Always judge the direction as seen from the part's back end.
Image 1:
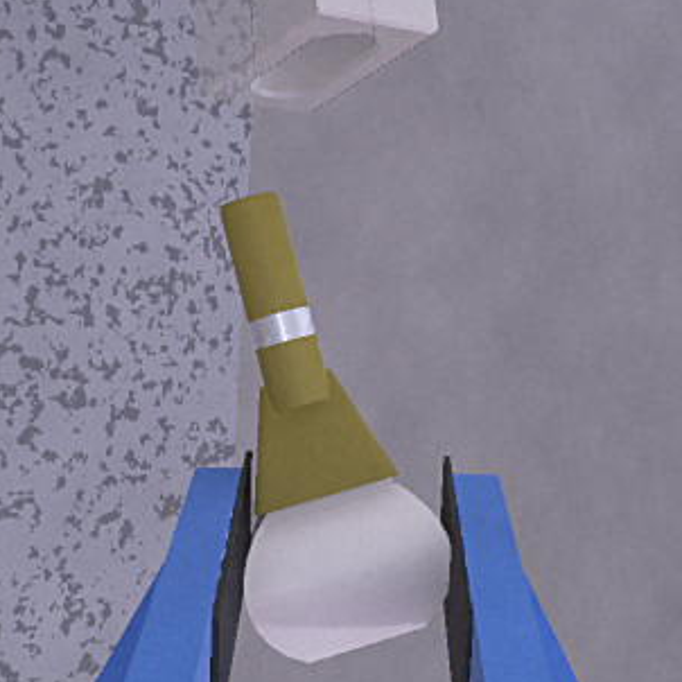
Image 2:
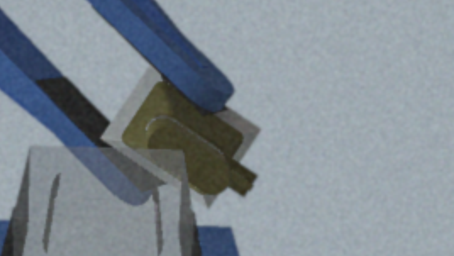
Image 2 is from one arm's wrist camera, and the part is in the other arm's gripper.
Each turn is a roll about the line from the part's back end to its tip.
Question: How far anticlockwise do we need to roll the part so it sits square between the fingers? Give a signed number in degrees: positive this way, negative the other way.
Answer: 3.4
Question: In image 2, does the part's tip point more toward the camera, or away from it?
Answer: Toward
